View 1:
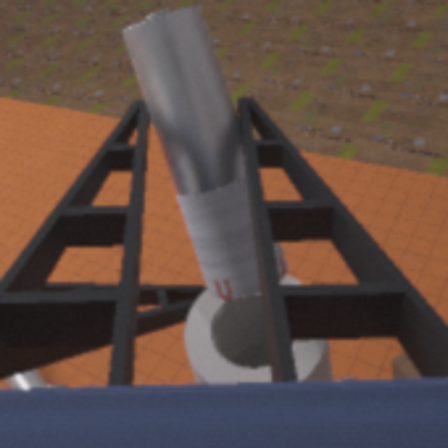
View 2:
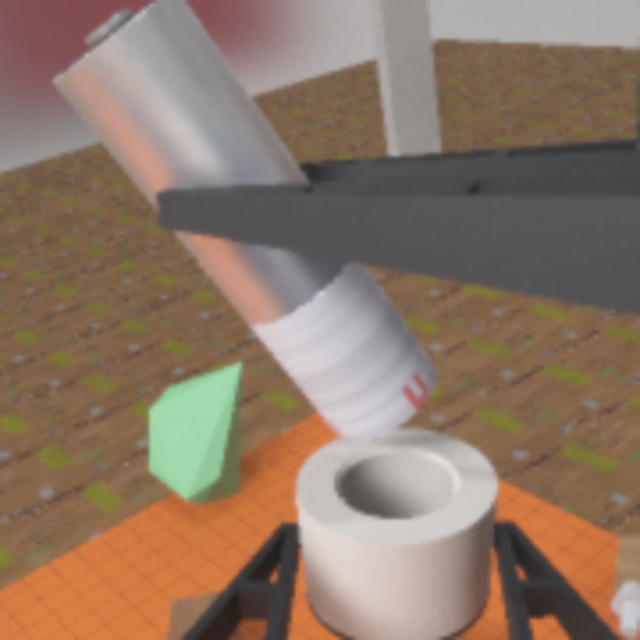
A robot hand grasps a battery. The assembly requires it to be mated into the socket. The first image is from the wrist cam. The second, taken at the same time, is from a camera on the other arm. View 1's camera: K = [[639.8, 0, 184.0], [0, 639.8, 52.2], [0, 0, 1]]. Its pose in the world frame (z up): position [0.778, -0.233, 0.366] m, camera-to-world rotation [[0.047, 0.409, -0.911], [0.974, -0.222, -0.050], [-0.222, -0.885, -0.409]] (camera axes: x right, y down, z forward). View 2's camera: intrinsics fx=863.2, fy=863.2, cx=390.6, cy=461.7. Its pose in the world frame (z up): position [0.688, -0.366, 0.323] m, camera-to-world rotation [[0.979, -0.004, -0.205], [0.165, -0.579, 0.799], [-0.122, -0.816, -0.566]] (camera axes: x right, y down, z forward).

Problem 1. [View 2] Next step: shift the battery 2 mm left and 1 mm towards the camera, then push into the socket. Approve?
No. That move goes the wrong way. Tilt the battery's back end 31° right and 2° away from the camera, pivoting on its tip. Move the battery 2 mm right and 1 mm towards the camera. Then push it straight in.
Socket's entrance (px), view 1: (254, 327)
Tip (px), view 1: (249, 280)
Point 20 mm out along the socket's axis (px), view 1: (243, 277)
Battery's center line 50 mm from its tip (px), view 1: (186, 92)
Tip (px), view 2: (387, 401)
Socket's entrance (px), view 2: (396, 480)
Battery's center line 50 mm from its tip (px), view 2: (206, 159)
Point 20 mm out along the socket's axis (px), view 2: (395, 386)
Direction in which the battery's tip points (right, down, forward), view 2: [0.53, 0.68, 0.51]
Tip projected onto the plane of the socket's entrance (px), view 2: (388, 476)
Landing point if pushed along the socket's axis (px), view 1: (257, 321)

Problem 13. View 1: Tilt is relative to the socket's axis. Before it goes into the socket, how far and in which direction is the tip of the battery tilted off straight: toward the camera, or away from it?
31° toward the camera

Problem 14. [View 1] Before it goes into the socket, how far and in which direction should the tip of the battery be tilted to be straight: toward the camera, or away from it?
31° away from the camera

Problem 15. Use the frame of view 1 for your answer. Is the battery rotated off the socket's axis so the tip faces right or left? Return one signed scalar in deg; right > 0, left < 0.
7

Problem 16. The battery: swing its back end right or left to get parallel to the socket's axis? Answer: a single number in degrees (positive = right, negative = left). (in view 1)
7
